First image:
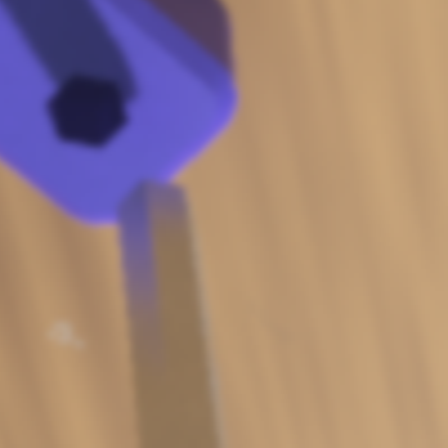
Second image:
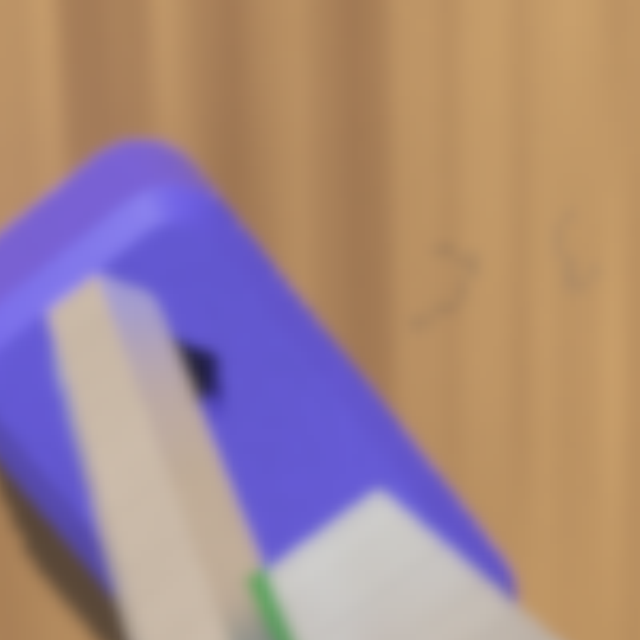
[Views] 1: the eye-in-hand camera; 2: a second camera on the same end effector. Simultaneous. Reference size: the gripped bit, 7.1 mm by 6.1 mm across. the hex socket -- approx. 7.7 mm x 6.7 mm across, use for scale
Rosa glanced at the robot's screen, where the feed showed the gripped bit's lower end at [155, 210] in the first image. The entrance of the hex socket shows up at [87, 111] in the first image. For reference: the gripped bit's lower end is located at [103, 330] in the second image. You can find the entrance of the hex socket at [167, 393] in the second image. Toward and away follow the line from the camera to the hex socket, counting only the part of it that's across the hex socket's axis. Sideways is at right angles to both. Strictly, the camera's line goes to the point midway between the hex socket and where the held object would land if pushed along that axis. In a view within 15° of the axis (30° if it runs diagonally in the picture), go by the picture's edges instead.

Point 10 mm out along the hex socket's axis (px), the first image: [85, 169]
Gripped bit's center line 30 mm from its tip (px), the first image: [179, 414]
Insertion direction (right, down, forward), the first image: [-0.04, -0.66, 0.75]
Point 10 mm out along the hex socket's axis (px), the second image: [192, 440]
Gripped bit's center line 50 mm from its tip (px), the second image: [191, 590]
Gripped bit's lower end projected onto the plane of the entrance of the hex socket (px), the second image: [86, 297]
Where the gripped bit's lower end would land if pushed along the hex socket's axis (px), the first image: [154, 165]
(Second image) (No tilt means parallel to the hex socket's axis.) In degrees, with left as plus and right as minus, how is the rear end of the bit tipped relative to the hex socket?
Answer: +2°
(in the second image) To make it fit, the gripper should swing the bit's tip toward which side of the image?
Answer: Left
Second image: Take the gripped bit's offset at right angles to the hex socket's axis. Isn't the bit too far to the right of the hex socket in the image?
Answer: No
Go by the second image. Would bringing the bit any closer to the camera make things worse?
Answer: Yes
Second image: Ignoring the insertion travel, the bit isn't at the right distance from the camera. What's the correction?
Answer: Move it farther from the camera.
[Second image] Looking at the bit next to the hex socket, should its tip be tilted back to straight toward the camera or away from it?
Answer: Its tip should be tilted back toward the camera.
